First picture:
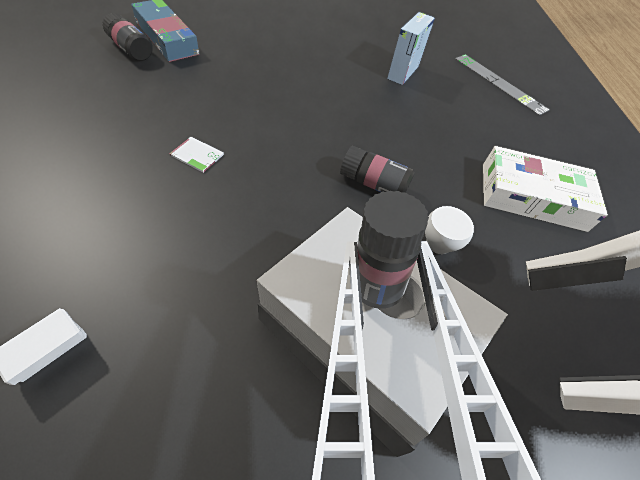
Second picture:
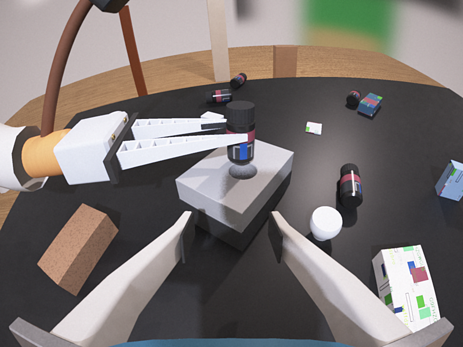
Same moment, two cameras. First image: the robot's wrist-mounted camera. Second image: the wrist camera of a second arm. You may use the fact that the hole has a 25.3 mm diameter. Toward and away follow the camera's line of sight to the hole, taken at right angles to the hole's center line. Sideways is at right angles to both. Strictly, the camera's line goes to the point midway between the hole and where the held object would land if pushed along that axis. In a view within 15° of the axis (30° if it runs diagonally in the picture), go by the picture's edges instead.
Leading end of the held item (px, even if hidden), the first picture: [377, 287]
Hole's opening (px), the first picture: [397, 293]
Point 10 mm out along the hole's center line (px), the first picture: [402, 282]
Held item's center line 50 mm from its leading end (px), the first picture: [395, 213]
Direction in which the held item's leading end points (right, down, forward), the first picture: [0.00, 0.63, 0.78]
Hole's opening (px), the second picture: [242, 170]
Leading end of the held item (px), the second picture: [240, 157]
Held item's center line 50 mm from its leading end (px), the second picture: [240, 105]
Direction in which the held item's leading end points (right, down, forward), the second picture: [0.02, 0.80, 0.59]
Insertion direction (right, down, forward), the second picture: [0.02, 0.78, 0.62]
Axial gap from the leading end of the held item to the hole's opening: 6.0 mm
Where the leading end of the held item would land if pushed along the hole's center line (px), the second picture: [240, 163]
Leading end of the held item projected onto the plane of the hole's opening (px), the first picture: [375, 293]
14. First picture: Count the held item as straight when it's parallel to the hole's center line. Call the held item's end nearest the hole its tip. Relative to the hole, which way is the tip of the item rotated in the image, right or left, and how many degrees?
Right, 2 degrees
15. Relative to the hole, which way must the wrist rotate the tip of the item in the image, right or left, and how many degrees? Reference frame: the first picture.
Left, 2 degrees
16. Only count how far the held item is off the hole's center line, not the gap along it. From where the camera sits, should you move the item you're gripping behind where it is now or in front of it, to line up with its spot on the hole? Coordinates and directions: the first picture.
Behind
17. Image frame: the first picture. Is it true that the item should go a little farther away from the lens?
Yes
